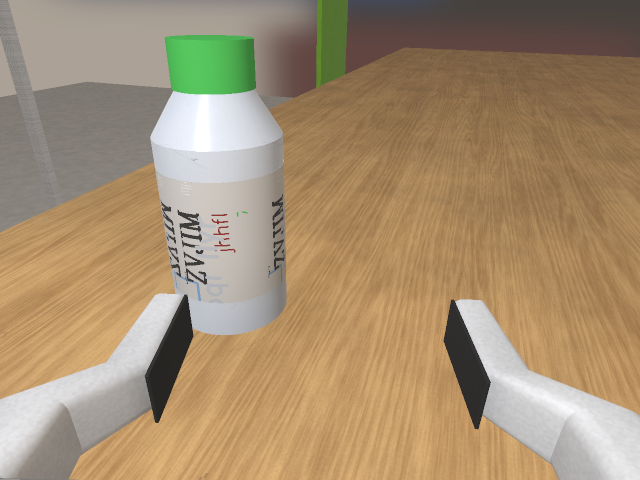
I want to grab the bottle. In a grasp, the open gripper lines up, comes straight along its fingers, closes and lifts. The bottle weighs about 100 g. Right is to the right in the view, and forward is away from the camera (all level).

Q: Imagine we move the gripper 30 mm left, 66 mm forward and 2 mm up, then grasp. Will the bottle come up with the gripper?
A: Yes.

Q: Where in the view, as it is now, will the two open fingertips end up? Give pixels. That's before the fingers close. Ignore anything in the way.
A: (154, 203) and (322, 206)

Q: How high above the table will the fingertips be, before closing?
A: 46 mm

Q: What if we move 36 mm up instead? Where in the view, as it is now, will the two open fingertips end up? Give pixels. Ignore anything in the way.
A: (170, 175) and (472, 181)

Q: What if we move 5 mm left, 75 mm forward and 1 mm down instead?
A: (228, 200) and (387, 203)
